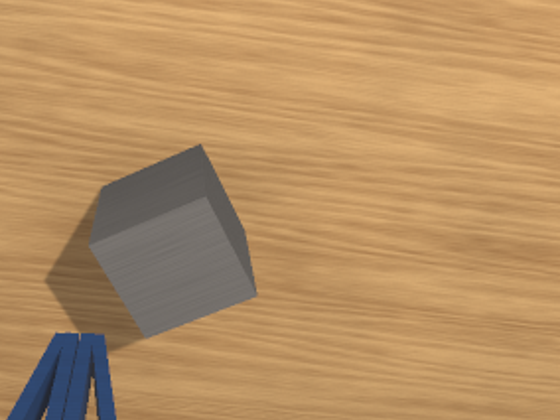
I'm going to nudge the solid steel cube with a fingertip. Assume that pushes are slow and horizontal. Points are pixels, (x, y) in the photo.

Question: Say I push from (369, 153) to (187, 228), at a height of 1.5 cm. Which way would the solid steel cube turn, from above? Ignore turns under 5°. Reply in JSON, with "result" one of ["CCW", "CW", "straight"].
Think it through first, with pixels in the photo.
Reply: In the photo, it goes mostly left.
The center of mass is at (174, 237). Projected to the push's height, it's at (174, 232).
The push's line passes through the center of mass.
Pushing left, through the center of mass, slides it with almost no turn.
Answer: {"result": "straight"}
